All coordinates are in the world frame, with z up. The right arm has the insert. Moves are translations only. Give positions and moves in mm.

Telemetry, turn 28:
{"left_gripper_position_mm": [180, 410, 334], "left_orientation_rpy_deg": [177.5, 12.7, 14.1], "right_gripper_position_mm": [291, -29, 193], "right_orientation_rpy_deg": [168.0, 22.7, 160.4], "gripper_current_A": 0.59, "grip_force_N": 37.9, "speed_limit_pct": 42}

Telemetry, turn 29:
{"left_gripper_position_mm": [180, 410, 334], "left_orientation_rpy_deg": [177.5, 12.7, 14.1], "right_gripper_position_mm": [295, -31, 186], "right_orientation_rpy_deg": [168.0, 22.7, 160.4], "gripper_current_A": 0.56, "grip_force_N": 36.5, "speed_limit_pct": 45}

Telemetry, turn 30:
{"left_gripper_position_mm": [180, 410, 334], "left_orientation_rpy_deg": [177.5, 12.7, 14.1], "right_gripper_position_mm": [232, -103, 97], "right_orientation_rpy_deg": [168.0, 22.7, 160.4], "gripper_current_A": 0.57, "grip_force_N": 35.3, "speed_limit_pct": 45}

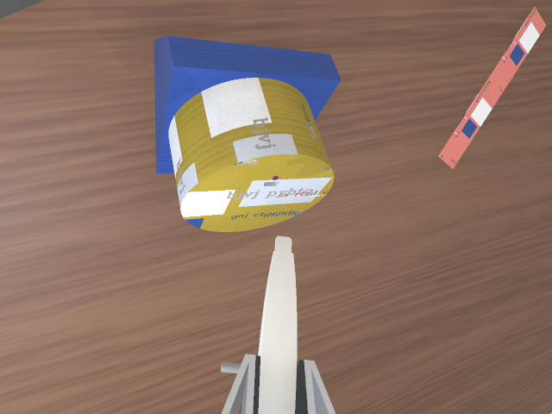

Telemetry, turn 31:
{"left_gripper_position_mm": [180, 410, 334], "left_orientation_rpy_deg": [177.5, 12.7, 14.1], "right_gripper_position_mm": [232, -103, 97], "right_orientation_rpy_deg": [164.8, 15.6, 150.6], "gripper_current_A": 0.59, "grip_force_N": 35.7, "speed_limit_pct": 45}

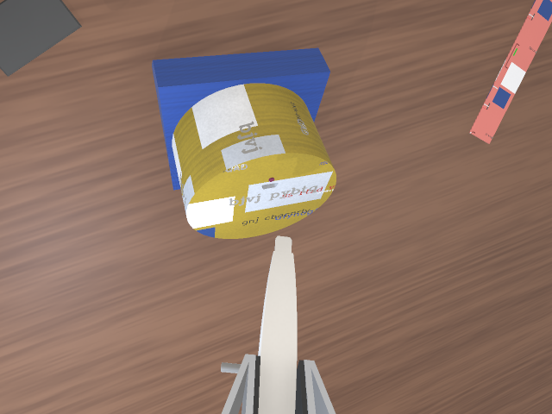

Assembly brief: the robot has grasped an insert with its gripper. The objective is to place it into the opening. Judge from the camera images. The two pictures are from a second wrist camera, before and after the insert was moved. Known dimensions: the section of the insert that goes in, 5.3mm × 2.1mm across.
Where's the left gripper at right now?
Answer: [180, 410, 334]
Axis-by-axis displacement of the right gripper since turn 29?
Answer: [-63, -72, -89]
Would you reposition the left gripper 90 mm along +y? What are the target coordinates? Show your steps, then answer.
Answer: Now at [180, 410, 334]
Move by [0, 90, 0]
x: 180 + 0 = 180
y: 410 + 90 = 500
z: 334 + 0 = 334
Answer: [180, 500, 334]
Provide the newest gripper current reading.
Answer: 0.59 A
